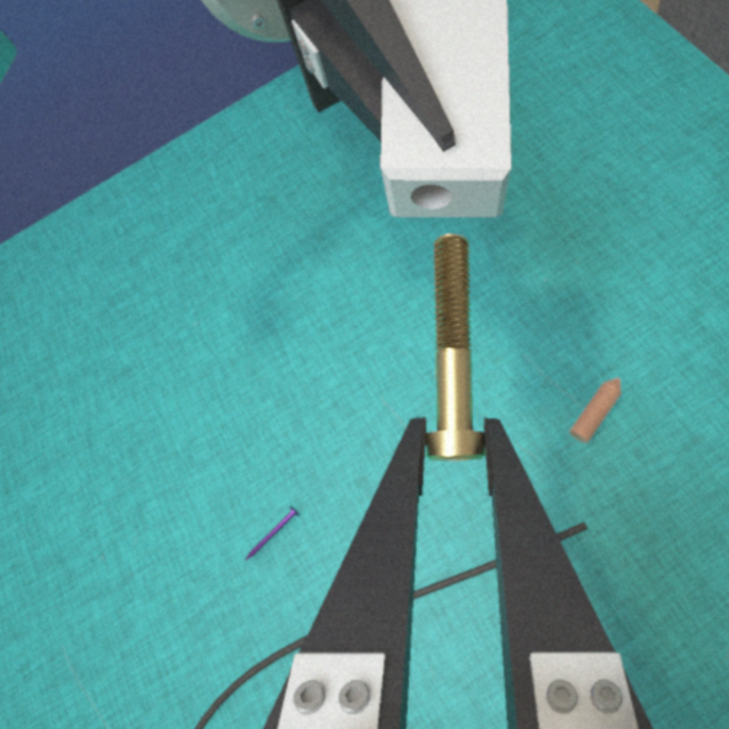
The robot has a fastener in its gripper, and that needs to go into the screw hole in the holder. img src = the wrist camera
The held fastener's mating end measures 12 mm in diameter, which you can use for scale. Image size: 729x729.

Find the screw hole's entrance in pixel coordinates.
(431, 197)
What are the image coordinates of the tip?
(451, 241)
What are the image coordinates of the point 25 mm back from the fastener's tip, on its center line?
(452, 316)
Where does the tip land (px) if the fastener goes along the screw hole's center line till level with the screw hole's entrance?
(451, 209)
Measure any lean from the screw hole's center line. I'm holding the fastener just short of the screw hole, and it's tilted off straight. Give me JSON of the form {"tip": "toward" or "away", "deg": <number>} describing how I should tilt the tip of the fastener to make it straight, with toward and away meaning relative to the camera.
{"tip": "away", "deg": 3}
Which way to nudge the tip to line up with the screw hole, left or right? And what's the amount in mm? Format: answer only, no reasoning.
6.5 mm left
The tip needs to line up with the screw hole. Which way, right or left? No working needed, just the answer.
Left
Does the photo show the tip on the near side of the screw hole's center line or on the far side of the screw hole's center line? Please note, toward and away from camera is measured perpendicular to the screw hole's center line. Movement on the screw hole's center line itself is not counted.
Far side
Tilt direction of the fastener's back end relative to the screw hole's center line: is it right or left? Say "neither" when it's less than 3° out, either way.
neither
